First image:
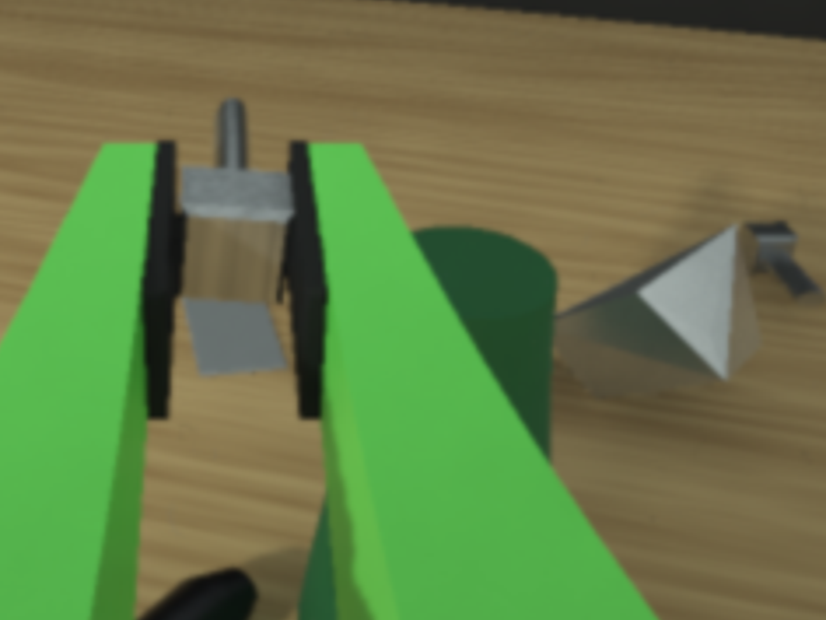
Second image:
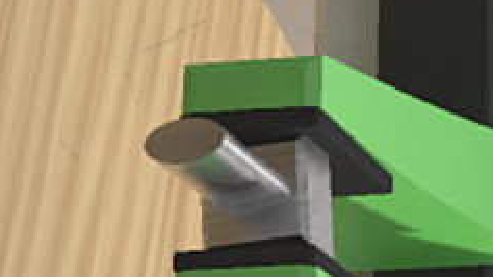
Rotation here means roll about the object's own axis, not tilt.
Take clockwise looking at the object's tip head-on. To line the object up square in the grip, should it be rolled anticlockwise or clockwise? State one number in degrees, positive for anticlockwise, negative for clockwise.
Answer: -5

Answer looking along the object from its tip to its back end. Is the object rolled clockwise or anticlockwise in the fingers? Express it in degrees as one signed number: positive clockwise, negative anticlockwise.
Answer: -5

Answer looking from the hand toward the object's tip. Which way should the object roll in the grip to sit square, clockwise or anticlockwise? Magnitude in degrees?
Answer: anticlockwise, 5°

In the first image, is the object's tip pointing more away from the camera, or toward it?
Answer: away
